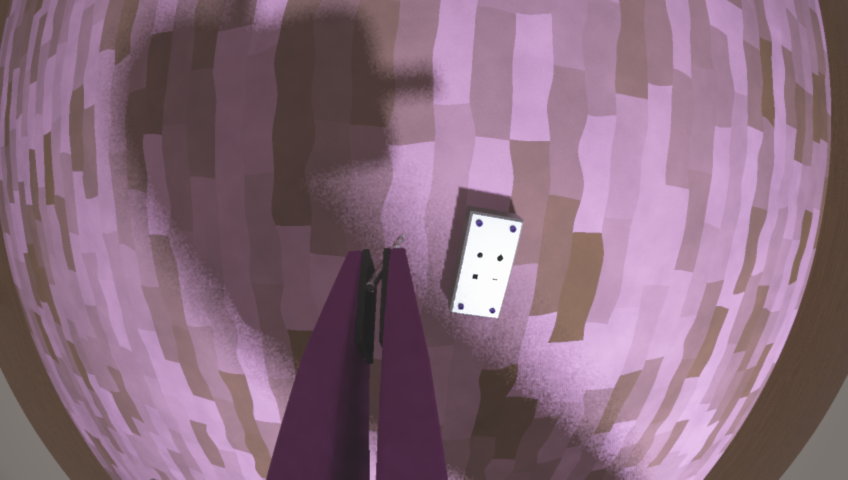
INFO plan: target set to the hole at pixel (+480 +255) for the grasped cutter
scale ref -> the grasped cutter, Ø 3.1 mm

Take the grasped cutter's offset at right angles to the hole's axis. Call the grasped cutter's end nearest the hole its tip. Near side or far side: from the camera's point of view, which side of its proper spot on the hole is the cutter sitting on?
Near side
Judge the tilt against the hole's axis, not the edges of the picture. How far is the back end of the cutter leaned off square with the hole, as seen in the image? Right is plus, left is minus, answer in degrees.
-7°
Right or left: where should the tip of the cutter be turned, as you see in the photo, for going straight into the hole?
left
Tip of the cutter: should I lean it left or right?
Left.
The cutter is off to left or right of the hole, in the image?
Left
